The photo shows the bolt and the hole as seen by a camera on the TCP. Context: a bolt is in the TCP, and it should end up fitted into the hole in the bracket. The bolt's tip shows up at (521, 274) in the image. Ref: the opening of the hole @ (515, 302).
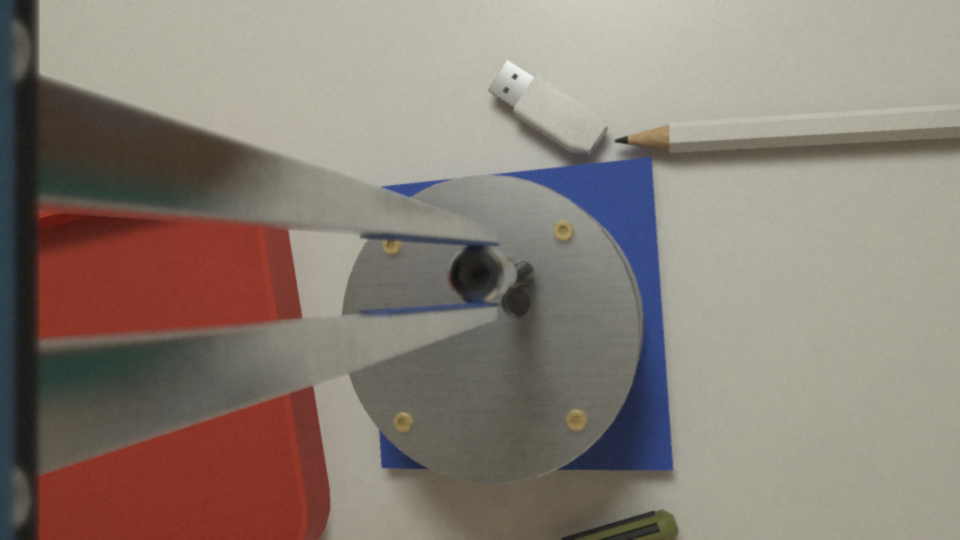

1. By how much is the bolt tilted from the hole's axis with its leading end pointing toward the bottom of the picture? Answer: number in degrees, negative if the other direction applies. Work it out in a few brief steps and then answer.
Leading end at (521, 274)
30 mm back along its center line: (495, 274)
If it were straight, that would be at (495, 274)
The difference has a component of 0.0 px toward the top of the picture
At about 4.26 px/mm, that's 0.0 / 4.26 = 0.0 mm
Its rear end leans asin(0.0 / 30) = 0° that way
=> 0
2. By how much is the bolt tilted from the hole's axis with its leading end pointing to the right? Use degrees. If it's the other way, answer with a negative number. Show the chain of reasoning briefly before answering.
Leading end at (521, 274)
30 mm back along its center line: (495, 274)
If it were straight, that would be at (495, 274)
The difference has a component of 0.0 px to the left
At about 4.13 px/mm, that's 0.0 / 4.13 = 0.0 mm
Its rear end leans asin(0.0 / 30) = 0° that way
=> 0
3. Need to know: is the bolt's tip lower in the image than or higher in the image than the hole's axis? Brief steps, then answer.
Leading end at (521, 274), hole at (515, 302)
Gap along the axis ≈ 2.7 mm
Pushed straight in, it lands at (523, 274)
Its miss has a component of 28.1 px toward the top of the picture
Scale that way ≈ 3.55 px/mm
Offset = 28.1 / 3.55 = 7.9 mm
=> higher
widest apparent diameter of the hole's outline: 30 px
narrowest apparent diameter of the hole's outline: 29 px
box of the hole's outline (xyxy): [501, 287, 530, 317]
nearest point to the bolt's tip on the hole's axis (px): (513, 302)
